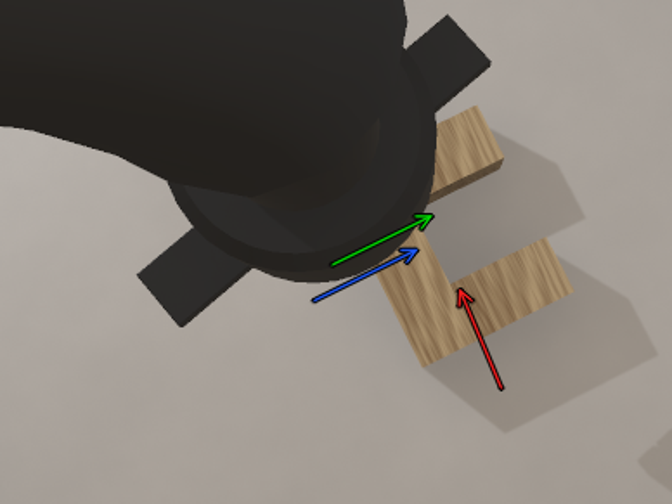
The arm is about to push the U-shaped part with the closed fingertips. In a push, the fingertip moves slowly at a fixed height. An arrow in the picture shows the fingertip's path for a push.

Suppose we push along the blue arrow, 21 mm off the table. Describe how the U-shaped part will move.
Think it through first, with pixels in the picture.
The push goes from [314, 300] to [416, 250].
In the picture, it goes mostly right.
The center of mass is at [439, 242].
The push's line passes through the center of mass.
Pushing right, through the center of mass, slides it with almost no turn.
Answer: It slides along with almost no turn.
